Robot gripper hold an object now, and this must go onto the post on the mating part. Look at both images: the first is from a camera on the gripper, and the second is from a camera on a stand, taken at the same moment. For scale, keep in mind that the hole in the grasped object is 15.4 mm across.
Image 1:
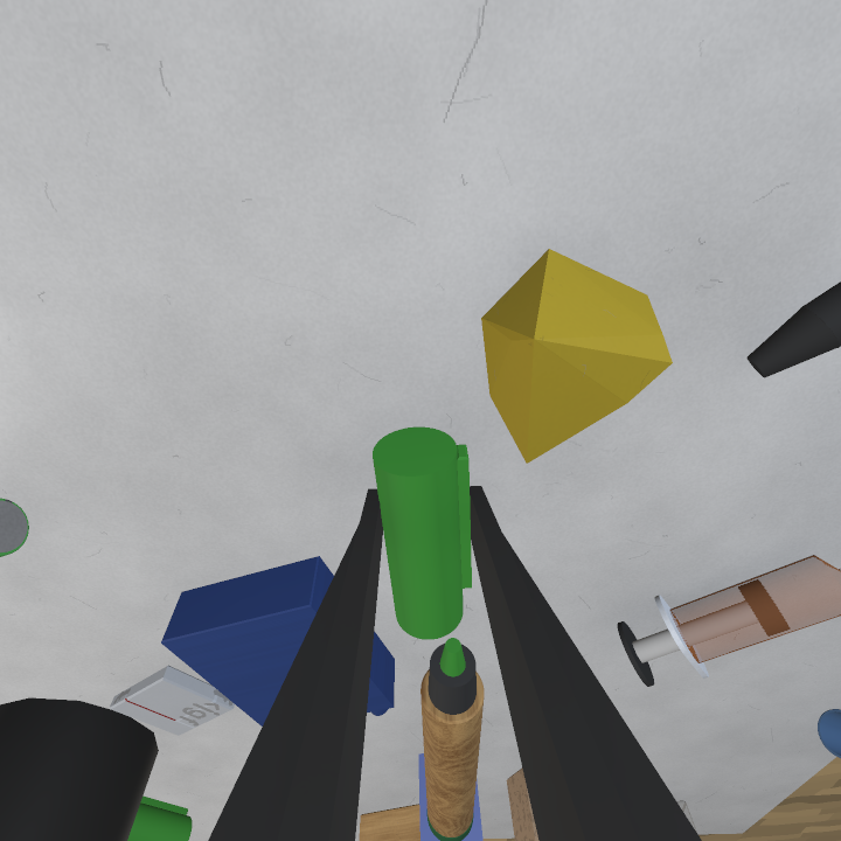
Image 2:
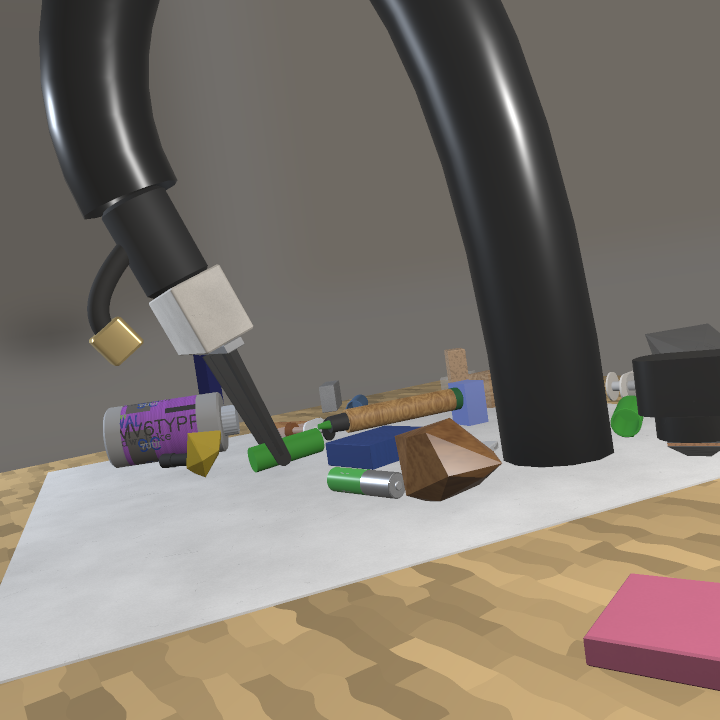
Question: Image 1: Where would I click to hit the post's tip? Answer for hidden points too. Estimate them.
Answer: (453, 645)
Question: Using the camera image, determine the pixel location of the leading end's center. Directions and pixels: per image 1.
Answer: (429, 610)
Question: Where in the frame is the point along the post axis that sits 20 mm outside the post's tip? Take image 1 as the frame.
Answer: (453, 599)
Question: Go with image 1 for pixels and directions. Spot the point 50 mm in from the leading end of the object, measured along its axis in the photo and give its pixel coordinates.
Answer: (415, 460)
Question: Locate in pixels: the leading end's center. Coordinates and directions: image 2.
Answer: (318, 439)
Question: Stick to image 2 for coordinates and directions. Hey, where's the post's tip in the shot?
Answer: (318, 427)
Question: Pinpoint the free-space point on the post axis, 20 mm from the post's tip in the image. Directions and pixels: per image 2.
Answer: (293, 432)
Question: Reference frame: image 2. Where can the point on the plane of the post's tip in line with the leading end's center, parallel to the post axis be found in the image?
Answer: (322, 438)
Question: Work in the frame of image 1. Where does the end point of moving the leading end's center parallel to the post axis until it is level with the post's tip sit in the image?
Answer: (429, 616)
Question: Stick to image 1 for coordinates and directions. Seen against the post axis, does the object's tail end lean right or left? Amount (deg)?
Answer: left, 2°
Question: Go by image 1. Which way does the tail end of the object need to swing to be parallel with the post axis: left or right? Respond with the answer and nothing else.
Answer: right
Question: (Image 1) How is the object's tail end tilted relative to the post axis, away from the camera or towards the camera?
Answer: away
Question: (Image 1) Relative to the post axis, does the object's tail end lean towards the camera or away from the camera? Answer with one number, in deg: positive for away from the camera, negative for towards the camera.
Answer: 4
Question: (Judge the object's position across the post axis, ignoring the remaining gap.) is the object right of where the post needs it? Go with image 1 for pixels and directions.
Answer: no
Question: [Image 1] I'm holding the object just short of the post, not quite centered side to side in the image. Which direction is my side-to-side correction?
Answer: Rightward.
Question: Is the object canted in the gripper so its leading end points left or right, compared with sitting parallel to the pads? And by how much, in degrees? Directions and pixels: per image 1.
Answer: right, 3°
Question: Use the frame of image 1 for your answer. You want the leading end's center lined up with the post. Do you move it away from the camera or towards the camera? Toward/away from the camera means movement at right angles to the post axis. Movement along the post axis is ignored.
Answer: towards
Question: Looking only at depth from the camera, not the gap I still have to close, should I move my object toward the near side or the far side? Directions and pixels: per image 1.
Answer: Toward the near side.
